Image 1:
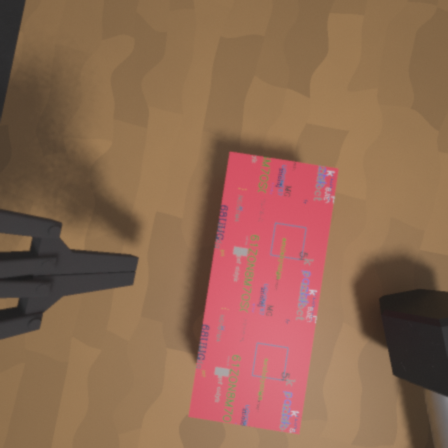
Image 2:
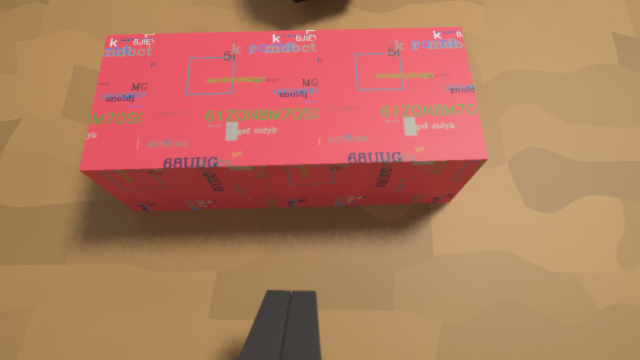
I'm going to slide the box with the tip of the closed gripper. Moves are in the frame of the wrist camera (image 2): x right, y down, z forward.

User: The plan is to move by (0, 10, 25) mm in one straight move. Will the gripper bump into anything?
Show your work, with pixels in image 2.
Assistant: Path of the gripper's tip: (291, 302) to (295, 309)
Height above the table: 40 mm to 13 mm
Nothing is in the way.
Answer: No.

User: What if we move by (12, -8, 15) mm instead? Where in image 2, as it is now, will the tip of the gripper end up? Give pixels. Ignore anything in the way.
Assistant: (324, 270)

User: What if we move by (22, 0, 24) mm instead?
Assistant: (349, 285)
